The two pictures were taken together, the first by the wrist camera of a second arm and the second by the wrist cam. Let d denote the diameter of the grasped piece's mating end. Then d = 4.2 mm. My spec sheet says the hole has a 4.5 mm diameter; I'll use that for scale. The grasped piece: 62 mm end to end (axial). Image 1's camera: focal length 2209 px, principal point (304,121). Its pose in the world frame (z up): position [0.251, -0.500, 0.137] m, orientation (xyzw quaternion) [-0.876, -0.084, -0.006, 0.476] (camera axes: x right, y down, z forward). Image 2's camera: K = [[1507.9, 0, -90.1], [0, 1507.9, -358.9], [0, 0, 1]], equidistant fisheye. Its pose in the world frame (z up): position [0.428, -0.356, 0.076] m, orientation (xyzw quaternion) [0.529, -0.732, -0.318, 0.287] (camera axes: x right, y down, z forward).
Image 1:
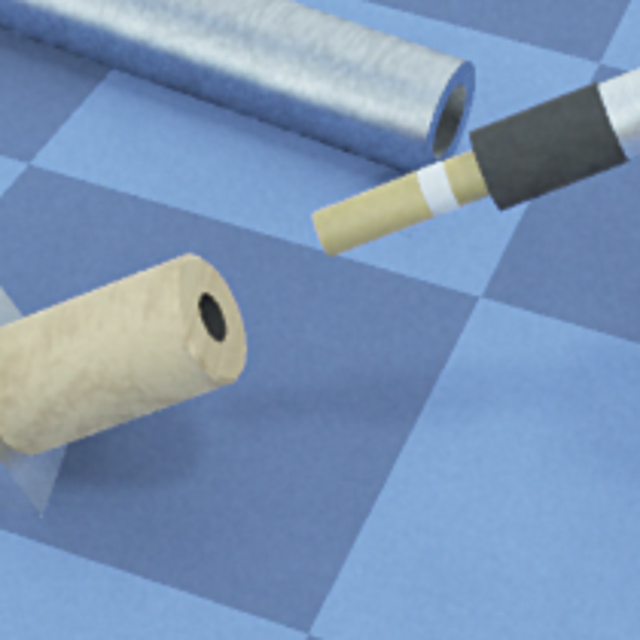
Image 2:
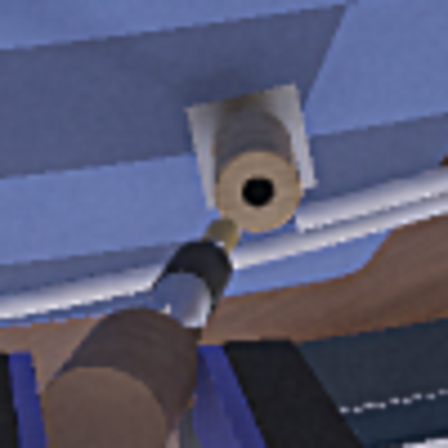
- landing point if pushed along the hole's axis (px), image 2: (221,206)
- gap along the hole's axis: 11 mm
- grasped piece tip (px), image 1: (322,235)
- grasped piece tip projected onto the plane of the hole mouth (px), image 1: (217,275)

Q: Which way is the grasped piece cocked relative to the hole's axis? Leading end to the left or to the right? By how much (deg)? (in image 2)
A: 11 degrees right

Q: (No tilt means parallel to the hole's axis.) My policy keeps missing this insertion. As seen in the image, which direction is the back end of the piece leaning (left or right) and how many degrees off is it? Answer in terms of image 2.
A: Left, 11 degrees
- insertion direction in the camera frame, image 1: [-0.86, 0.35, 0.37]
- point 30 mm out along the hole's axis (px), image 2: (269,273)
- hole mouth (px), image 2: (258,191)
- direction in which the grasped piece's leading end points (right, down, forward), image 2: [0.36, 0.09, 0.93]
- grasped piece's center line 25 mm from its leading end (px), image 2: (184,295)
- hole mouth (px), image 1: (212,317)

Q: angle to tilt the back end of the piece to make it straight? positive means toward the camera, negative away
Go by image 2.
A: -4°

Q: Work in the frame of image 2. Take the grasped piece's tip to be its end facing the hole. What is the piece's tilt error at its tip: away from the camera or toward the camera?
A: The tip is off by 4° away from the camera.
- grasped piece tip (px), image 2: (223,232)

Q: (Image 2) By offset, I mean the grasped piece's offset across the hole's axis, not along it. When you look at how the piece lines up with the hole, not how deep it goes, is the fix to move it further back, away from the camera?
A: No

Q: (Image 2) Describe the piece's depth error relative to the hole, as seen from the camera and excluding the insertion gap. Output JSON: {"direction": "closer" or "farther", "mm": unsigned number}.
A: {"direction": "farther", "mm": 1}
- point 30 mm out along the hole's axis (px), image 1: (526,199)

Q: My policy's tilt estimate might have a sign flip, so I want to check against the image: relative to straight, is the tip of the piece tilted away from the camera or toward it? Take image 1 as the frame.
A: The tip is tilted toward the camera.
